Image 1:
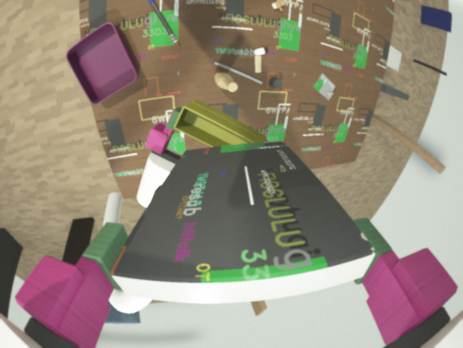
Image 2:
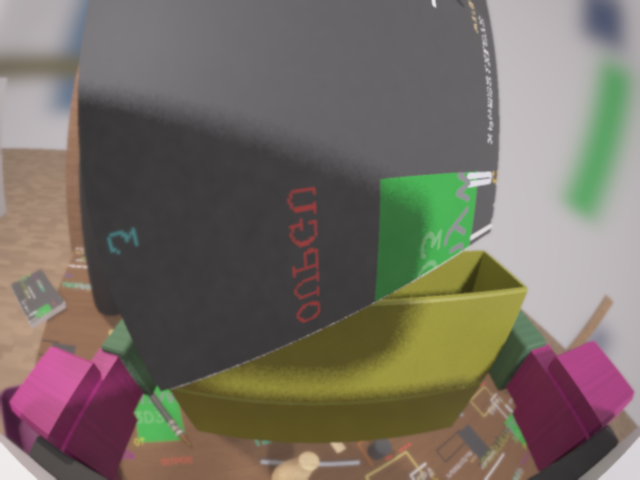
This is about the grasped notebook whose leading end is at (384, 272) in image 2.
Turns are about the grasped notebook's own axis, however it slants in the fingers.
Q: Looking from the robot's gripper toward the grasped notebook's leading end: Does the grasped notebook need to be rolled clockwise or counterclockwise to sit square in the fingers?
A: clockwise
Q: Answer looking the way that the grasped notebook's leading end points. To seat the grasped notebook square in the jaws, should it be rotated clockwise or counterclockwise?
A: clockwise
